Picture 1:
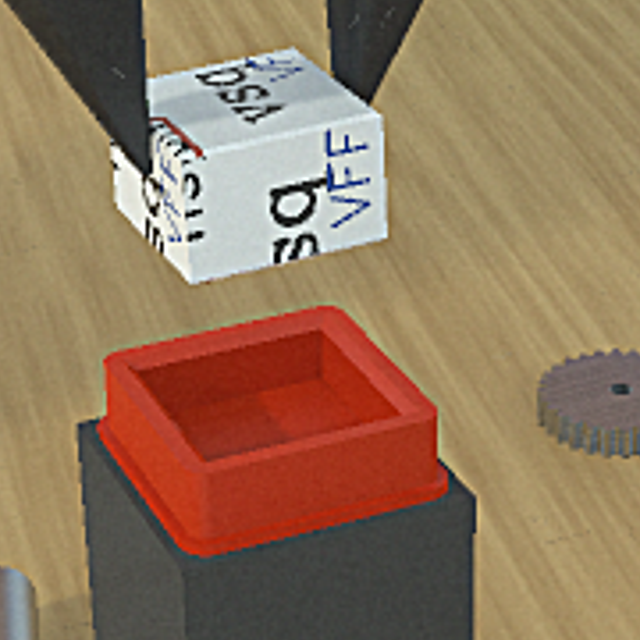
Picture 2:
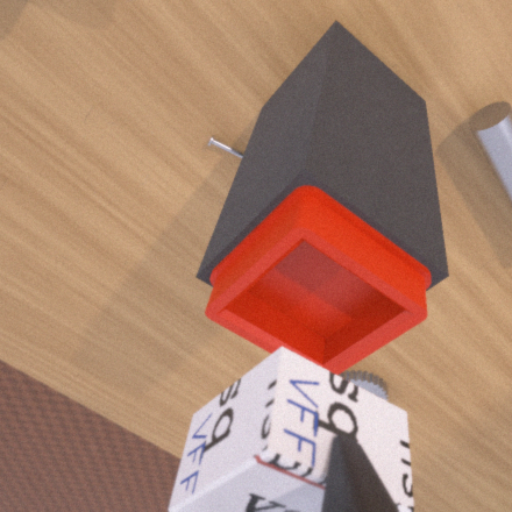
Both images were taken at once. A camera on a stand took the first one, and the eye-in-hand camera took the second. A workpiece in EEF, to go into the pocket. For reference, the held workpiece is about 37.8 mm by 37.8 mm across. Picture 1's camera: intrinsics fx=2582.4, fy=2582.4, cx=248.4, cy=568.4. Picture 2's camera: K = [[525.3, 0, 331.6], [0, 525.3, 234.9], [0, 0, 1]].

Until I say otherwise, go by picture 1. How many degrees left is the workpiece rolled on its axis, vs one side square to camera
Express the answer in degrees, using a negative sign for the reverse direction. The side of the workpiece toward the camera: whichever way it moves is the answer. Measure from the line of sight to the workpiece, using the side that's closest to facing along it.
-21.0

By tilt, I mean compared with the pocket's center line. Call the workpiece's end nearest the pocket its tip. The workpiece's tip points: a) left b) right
b

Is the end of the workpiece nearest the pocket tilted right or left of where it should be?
right

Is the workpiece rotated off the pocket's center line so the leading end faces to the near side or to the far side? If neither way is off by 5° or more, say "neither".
neither

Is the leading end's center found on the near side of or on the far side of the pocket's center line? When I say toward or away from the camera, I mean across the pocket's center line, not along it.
Near side

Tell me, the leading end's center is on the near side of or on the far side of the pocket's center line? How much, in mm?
Near side, 4.1 mm

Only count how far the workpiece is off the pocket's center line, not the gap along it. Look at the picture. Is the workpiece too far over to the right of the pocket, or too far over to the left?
left

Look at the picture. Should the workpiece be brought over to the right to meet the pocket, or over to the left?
right
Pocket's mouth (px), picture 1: [267, 384]
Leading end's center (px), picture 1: [249, 226]
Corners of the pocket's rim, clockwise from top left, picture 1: [134, 361], [321, 319], [405, 408], [208, 455]
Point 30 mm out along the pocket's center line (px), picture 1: [261, 243]
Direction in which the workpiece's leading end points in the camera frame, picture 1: [0.06, 0.85, 0.53]
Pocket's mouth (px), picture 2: [313, 314]
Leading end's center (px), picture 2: [298, 410]
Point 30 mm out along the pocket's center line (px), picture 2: [302, 400]
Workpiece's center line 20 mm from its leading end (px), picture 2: [290, 492]
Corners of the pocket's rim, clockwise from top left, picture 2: [224, 314], [303, 245], [406, 314], [322, 369]
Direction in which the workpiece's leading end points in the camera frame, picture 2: [0.04, -0.65, 0.76]
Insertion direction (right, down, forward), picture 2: [0.08, -0.64, 0.76]
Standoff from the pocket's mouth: 35.6 mm
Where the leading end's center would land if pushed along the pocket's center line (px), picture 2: [313, 304]
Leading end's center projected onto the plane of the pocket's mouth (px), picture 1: [256, 396]

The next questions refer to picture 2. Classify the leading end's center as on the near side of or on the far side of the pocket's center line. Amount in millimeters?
Near side, 4.6 mm

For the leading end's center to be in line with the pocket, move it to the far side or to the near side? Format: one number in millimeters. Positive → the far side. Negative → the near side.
4.6
